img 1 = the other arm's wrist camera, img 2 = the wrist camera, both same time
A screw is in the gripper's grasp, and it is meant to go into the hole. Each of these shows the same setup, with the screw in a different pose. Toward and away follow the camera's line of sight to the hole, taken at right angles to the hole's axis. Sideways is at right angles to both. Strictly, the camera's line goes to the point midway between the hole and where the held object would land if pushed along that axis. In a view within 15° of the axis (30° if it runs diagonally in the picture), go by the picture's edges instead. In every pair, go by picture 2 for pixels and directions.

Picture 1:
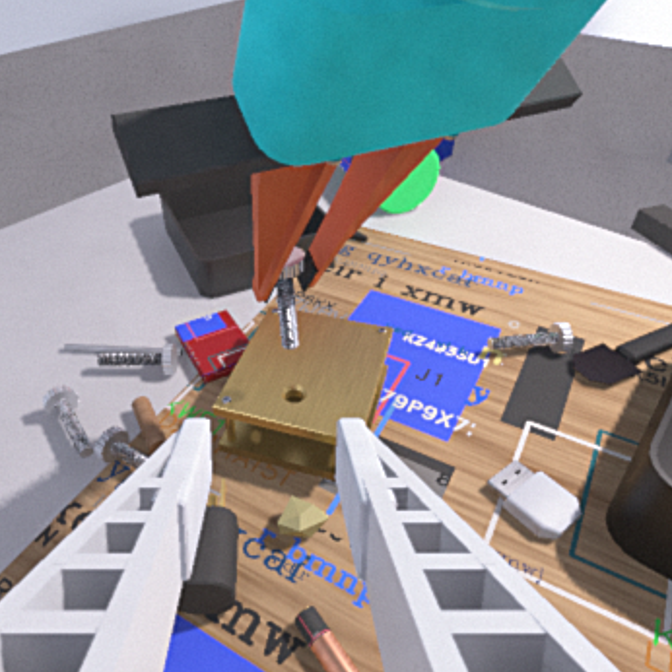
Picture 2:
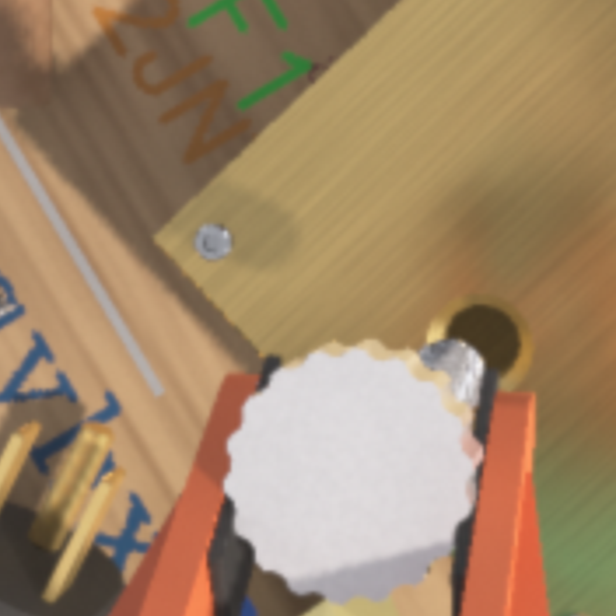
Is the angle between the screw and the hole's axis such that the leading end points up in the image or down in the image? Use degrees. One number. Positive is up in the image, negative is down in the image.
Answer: -4
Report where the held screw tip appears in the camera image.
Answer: [447, 376]

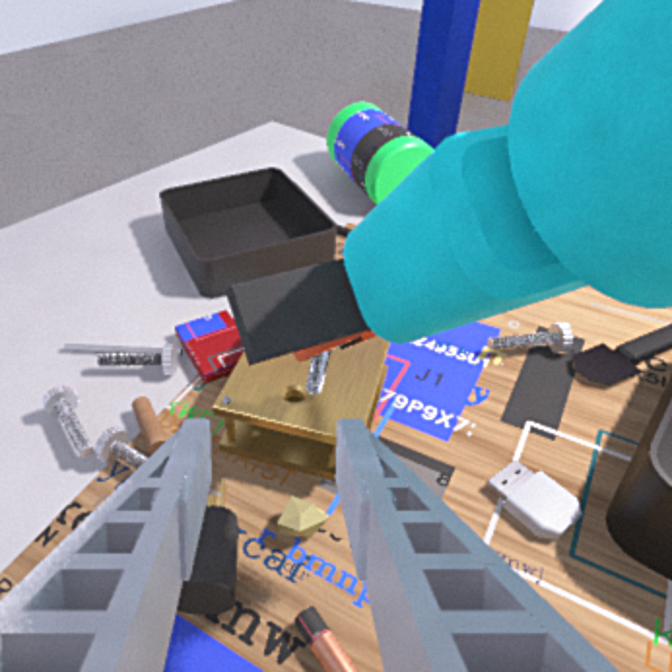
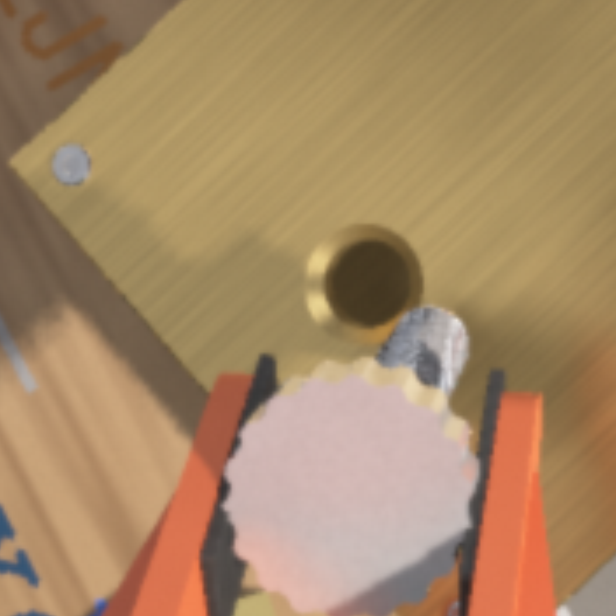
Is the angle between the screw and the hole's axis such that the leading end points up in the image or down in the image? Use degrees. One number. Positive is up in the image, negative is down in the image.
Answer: +11
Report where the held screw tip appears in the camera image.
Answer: [430, 343]

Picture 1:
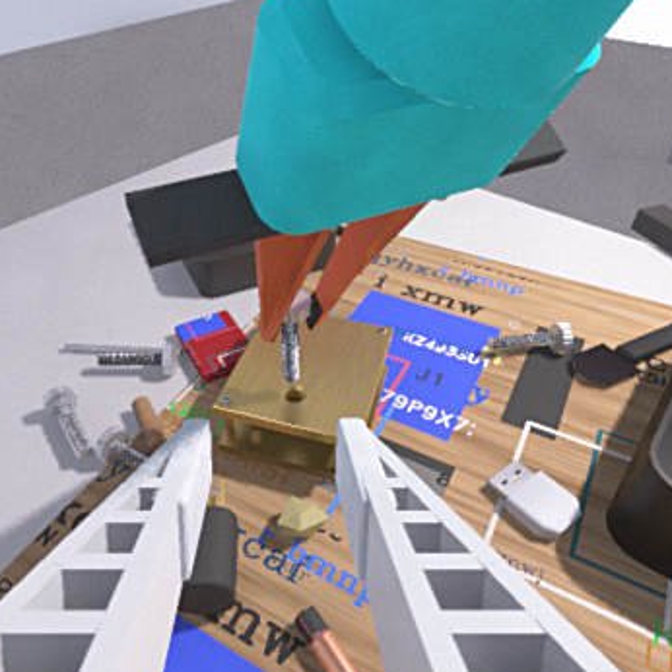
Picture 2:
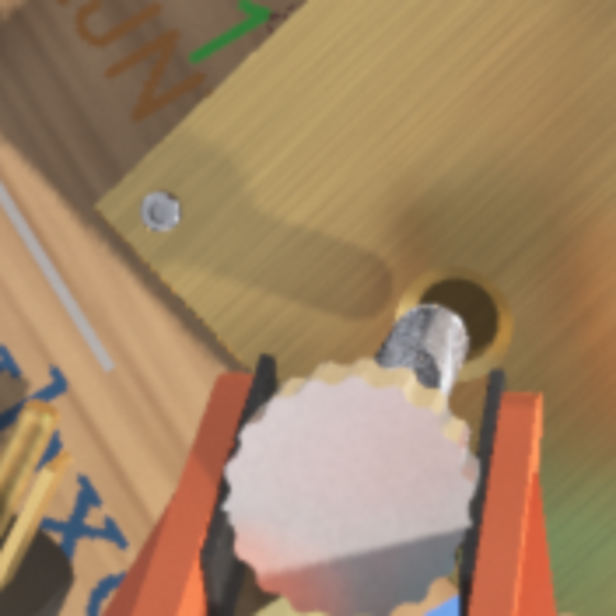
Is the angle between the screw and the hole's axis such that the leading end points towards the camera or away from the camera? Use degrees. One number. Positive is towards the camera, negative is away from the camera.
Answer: 0
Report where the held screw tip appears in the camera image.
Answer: [429, 341]

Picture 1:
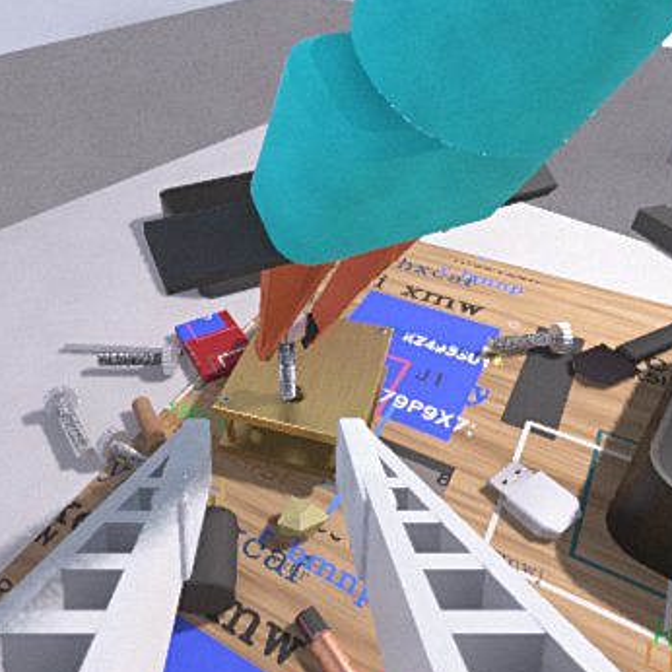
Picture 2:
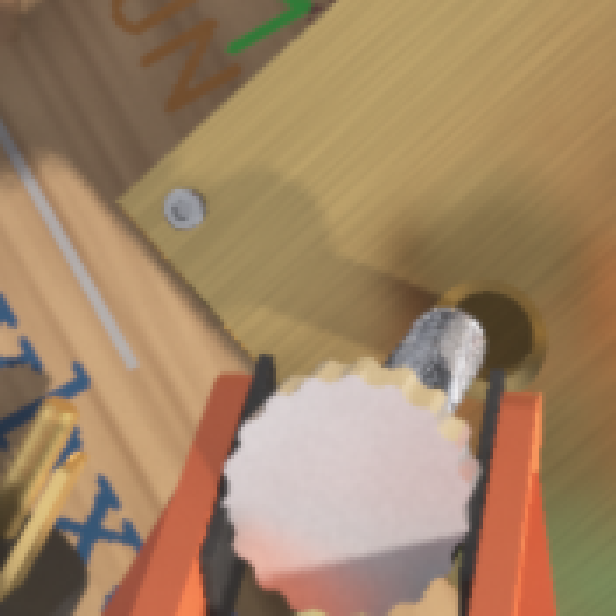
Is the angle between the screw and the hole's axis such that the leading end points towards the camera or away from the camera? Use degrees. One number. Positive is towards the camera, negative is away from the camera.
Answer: 0
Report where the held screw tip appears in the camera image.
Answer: [447, 344]

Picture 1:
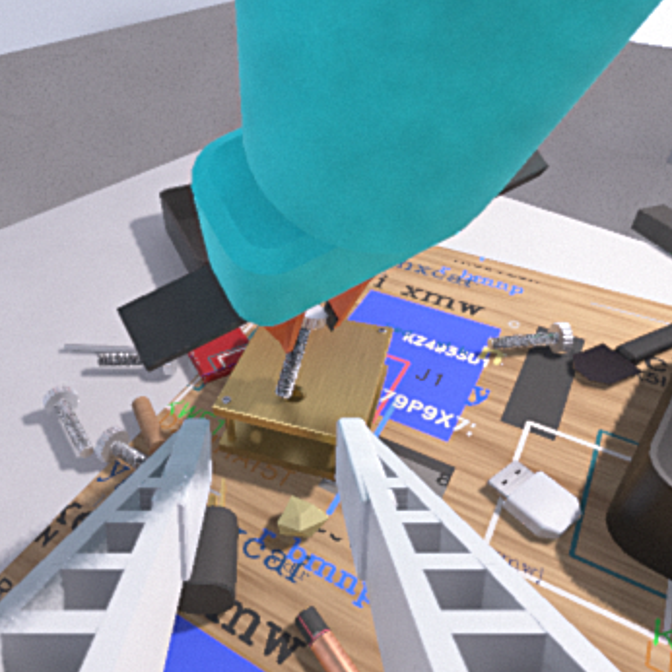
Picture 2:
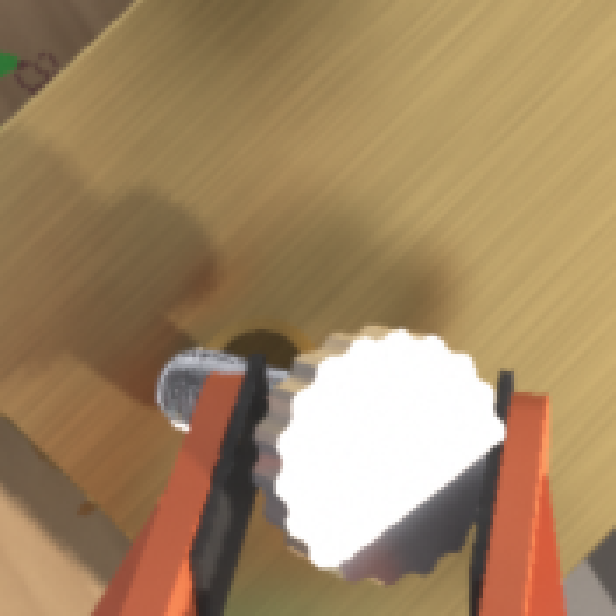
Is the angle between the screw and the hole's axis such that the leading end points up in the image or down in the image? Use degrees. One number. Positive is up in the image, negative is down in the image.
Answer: -5
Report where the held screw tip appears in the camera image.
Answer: [195, 387]

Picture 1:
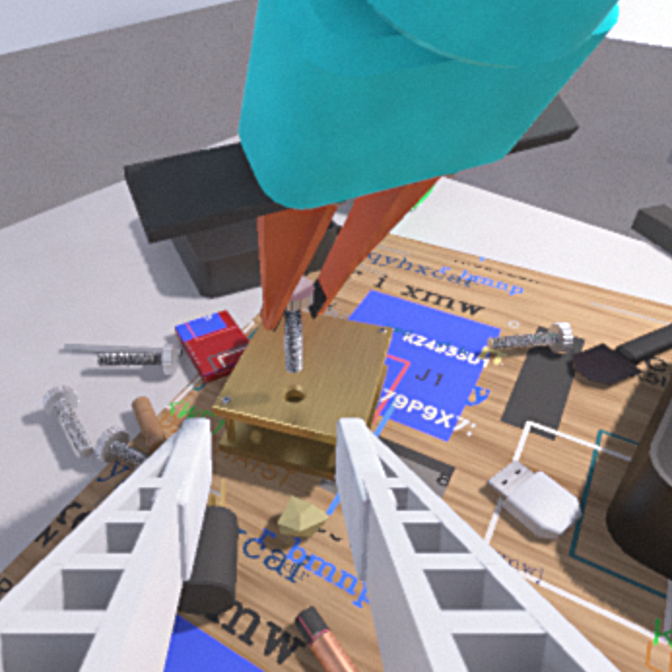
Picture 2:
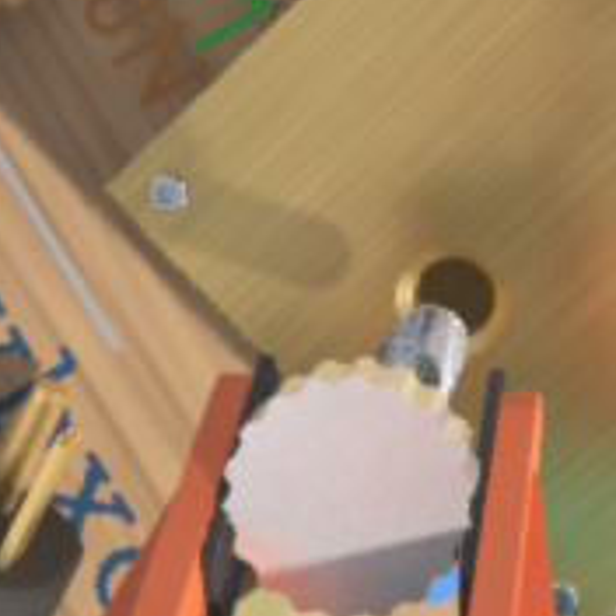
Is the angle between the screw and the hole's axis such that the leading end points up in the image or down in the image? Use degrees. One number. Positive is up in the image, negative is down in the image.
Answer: 0
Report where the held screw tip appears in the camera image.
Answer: [430, 343]
